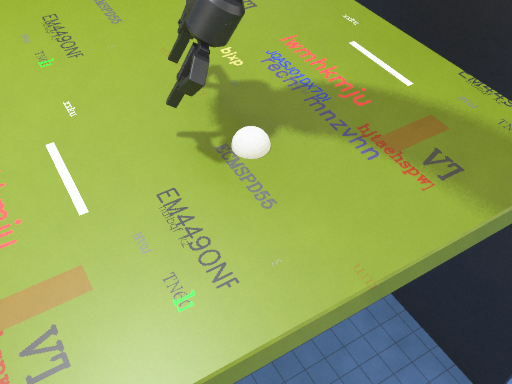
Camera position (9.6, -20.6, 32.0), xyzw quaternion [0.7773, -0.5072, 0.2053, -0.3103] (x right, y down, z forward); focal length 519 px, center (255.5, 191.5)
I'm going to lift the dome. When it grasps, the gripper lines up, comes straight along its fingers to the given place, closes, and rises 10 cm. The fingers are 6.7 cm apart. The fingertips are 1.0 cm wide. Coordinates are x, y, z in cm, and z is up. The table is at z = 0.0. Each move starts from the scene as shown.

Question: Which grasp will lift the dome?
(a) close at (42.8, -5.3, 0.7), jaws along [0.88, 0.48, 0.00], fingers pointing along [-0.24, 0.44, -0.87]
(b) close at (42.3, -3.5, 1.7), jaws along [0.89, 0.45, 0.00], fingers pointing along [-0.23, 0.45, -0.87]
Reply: (a)
